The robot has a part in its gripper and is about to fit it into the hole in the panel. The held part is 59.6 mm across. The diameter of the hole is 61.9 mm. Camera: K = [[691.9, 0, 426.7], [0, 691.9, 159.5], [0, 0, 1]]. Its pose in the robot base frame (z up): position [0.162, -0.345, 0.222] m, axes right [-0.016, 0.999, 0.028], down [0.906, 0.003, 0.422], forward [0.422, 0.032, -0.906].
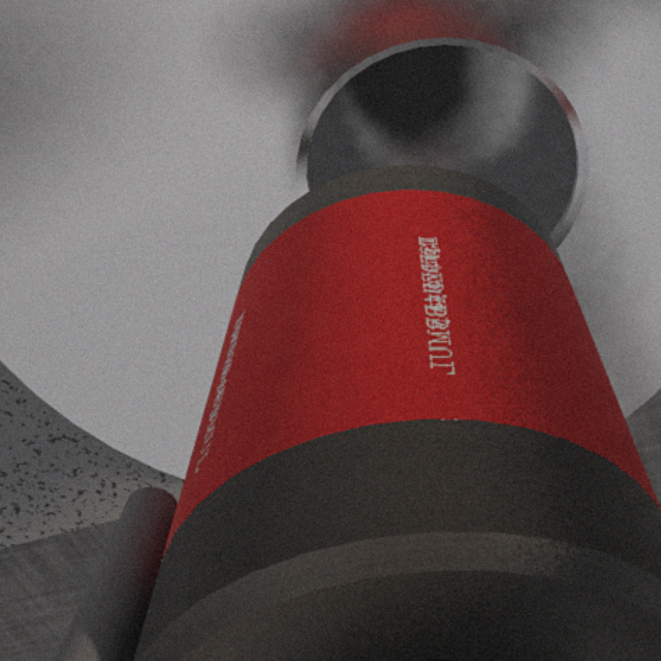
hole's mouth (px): (443, 180)
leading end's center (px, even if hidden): (404, 300)
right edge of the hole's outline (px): (579, 174)
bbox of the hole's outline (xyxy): [306, 47, 579, 293]
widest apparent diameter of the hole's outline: 274 px
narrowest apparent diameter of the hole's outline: 244 px
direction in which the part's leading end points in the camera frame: [-0.06, -0.46, 0.89]
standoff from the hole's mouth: 33.0 mm
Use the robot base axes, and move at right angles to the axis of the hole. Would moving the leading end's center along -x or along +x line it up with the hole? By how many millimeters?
-x, 8.5 mm
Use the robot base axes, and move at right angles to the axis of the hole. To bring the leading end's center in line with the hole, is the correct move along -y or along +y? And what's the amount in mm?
+y, 8.6 mm
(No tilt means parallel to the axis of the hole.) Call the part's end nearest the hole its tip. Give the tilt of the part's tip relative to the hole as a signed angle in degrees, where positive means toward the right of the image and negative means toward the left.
-2°
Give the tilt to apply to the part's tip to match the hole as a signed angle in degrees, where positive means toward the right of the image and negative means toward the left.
+2°
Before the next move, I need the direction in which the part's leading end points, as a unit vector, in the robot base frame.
[-0.04, -0.04, -1.00]
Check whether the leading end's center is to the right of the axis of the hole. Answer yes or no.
no
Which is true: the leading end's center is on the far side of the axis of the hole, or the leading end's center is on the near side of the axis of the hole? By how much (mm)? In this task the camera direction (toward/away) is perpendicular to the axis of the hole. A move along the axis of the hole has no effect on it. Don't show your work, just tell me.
far side, 7.9 mm
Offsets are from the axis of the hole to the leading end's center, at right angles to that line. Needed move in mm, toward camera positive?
7.9 mm
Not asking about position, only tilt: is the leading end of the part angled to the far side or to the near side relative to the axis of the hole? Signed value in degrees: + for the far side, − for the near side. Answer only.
-3
